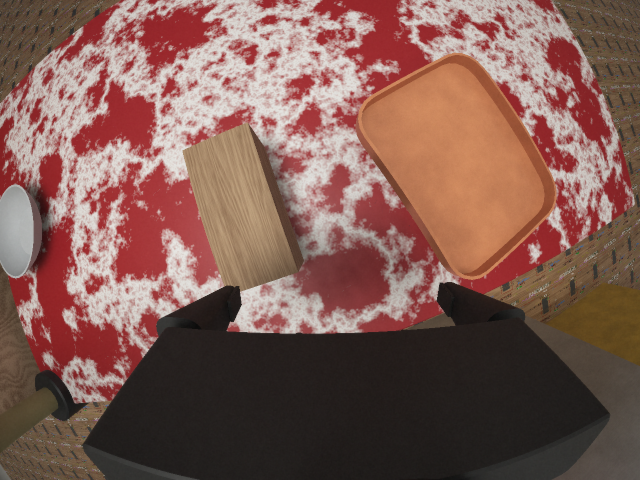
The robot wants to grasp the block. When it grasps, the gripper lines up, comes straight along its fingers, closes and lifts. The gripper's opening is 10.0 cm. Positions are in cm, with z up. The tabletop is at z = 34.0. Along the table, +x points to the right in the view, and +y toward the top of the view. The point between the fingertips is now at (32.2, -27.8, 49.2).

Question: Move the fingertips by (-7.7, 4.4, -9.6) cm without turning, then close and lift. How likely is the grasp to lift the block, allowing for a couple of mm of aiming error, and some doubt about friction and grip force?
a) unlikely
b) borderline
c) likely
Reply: c
